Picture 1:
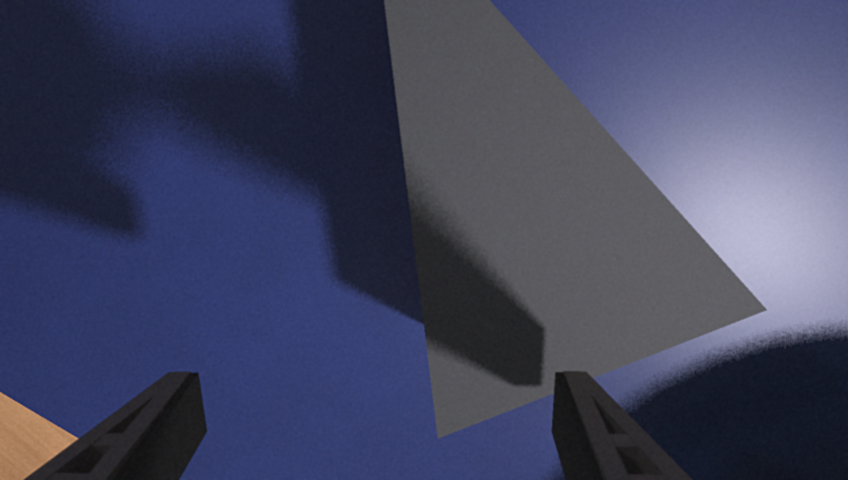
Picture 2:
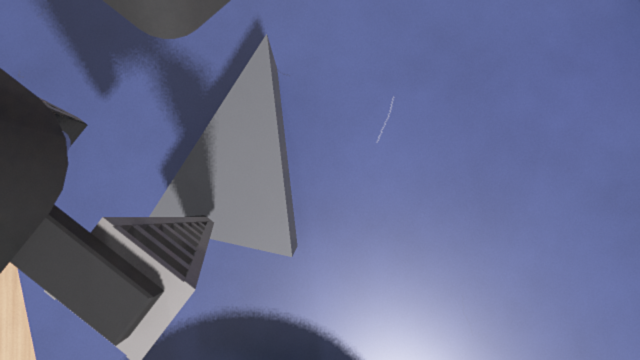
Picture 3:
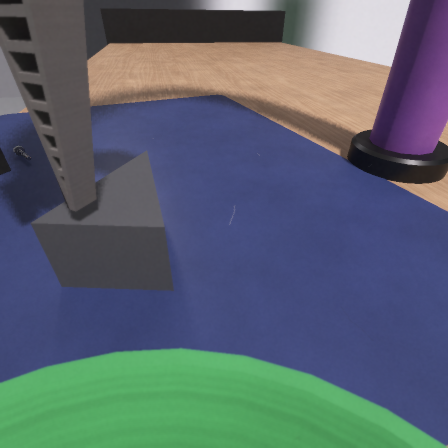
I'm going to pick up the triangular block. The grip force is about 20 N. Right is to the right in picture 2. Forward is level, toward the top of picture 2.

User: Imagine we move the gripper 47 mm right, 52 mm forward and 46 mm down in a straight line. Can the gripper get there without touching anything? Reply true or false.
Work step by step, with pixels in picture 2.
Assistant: Path of the gripper's tip: (136, 181) to (273, 84)
Height above the table: 52 mm to 6 mm
After 16 mm, a finger hits the triangular block at (235, 191).
Answer: false
